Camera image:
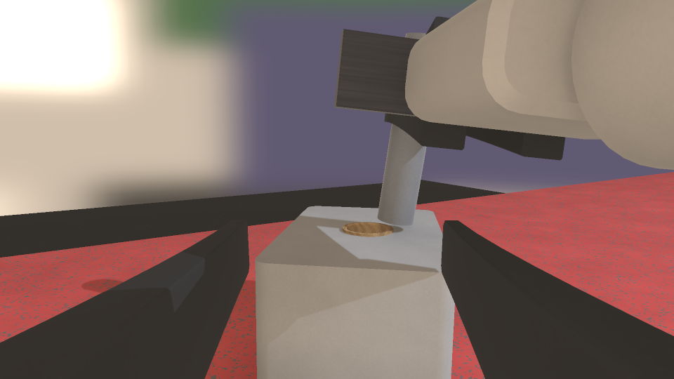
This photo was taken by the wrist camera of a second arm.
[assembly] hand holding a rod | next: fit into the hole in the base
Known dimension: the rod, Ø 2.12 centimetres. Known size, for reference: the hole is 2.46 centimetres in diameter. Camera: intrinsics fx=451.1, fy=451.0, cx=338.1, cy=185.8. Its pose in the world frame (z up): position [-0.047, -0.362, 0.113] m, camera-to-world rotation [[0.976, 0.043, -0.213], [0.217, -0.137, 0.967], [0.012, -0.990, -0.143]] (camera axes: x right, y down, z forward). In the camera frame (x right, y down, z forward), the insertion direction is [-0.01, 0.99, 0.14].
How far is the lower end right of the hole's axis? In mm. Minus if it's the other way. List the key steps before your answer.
Lower end at (395, 220), hole at (367, 227)
Gap along the axis ≈ 4.3 mm
Pushed straight in, it lands at (394, 227)
Its miss has a component of 27.1 px right
Scale that way ≈ 1.72 px/mm
Offset = 27.1 / 1.72 = 15.8 mm
Final answer: 15.8
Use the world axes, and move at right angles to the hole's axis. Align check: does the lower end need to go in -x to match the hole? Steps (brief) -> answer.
Move right ≈ -15.8 mm, along [0.99, 0.12, 0.00]
Move away from the camera ≈ -3.6 mm, along [-0.12, 0.99, 0.00]
x: -15.8 × 0.99 + -3.6 × -0.12 = -15.2 mm
Final answer: yes
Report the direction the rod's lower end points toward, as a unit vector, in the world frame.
[-0.13, 0.03, -0.99]
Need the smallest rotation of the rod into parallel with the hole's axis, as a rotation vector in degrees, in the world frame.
[-1, -7, 0]
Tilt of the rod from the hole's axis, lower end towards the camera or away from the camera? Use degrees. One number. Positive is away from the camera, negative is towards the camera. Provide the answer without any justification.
2
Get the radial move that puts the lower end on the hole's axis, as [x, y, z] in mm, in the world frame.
[-15.3, -5.5, 0.0]
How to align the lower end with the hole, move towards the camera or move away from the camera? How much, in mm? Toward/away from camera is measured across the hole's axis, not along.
Unclear from this view: probably between 13.0 mm towards and 2.0 mm towards. A closer look or another angle would help.
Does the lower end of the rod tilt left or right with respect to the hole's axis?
left
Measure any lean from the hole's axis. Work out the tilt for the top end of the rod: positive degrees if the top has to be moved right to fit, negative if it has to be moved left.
-7°
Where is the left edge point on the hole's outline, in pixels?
(346, 227)
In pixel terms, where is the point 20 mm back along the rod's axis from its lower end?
(400, 187)
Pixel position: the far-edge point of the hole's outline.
(368, 223)
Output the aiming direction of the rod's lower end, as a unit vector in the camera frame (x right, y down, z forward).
[-0.13, 0.97, 0.19]
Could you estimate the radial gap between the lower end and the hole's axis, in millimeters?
16.2
